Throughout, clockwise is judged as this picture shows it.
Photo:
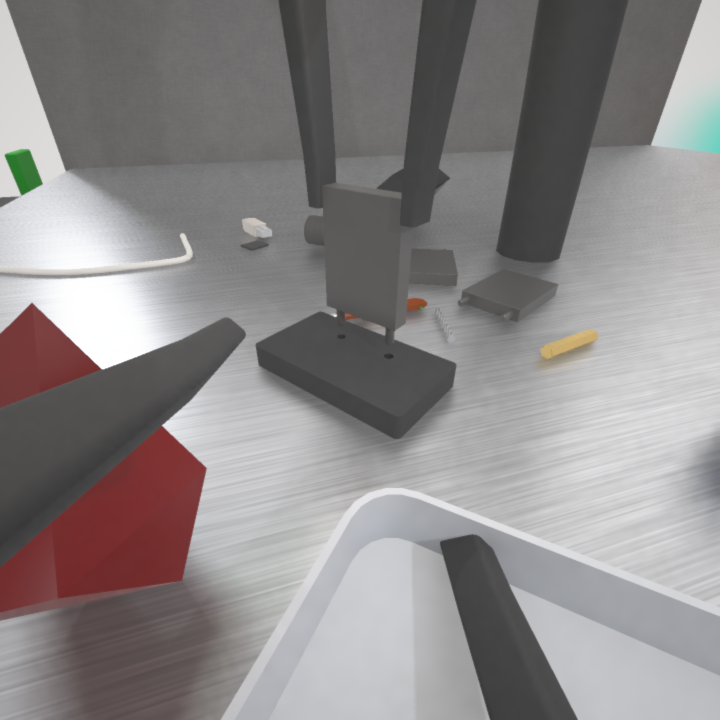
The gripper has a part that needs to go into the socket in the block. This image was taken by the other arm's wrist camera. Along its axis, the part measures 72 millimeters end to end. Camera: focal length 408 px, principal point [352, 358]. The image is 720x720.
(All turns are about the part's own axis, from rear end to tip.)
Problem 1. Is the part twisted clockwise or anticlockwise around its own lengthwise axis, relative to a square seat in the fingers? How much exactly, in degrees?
0°

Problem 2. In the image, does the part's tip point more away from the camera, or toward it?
Away
